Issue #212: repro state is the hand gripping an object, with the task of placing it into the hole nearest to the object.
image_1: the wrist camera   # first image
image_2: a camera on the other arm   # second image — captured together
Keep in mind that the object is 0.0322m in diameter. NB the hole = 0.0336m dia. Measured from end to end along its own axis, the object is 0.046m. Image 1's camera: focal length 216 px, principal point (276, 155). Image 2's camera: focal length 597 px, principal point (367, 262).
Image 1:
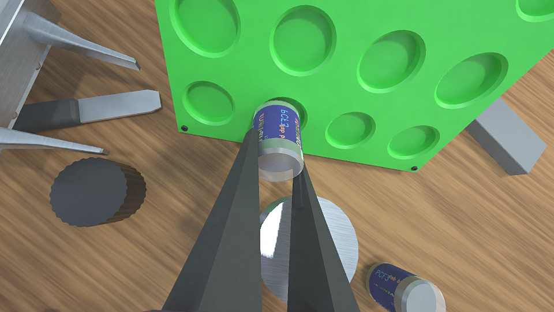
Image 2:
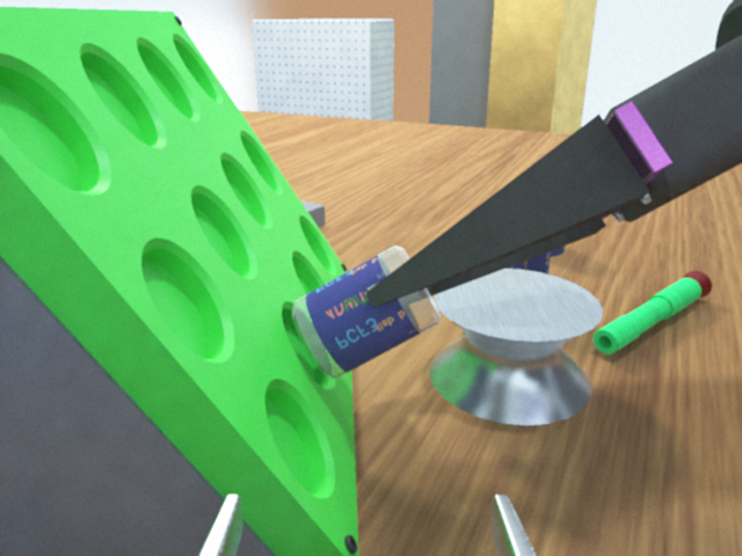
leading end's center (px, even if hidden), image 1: (276, 117)
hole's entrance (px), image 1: (282, 119)
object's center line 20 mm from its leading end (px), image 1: (276, 137)
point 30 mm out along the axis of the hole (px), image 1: (280, 147)
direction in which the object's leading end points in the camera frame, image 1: [0.00, -0.76, 0.65]
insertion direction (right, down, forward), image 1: [0.04, -0.74, 0.68]
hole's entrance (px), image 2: (309, 344)
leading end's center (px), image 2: (312, 341)
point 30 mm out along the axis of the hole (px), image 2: (377, 307)
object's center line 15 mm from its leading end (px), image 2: (347, 322)
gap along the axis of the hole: 3.3 mm
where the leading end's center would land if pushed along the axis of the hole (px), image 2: (304, 345)
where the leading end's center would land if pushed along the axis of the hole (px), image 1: (276, 114)
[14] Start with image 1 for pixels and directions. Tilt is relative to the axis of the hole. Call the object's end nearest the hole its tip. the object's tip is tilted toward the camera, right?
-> yes
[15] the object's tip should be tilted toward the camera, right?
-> no
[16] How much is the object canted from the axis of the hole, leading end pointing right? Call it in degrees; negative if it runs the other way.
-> -3
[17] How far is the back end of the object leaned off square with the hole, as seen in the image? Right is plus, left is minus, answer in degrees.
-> 3°
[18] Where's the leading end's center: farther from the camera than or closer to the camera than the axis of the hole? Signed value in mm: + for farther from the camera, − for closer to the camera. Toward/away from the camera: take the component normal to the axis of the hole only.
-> -3.6
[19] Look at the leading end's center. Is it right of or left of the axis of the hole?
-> left
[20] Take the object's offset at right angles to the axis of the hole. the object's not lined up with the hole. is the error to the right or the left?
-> to the left
